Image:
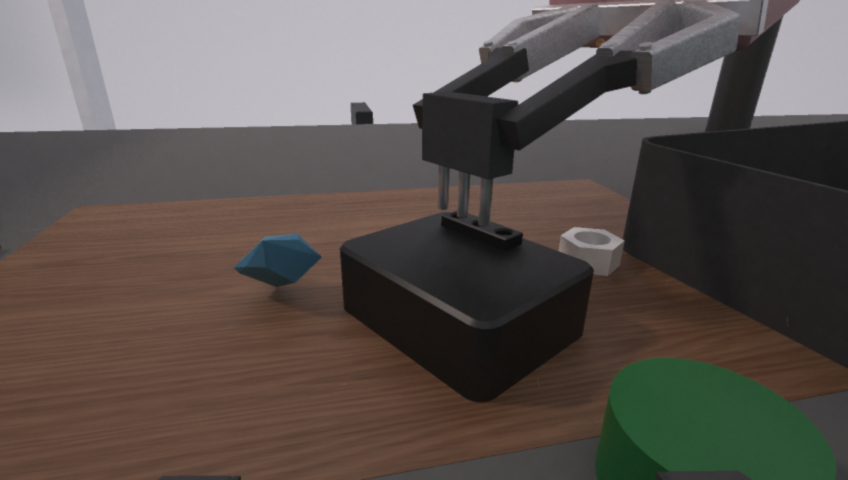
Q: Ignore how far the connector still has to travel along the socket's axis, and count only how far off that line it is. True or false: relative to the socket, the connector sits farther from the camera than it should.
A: True
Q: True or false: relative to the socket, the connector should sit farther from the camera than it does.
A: False
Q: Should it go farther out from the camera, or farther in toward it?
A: Farther in toward the camera, 2.8 mm.
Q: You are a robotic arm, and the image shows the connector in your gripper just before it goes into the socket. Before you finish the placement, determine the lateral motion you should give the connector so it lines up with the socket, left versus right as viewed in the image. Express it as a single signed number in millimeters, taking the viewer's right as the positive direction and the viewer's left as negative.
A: +7.4 mm
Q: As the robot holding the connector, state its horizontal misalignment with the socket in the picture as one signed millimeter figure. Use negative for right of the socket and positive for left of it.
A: +7.4 mm
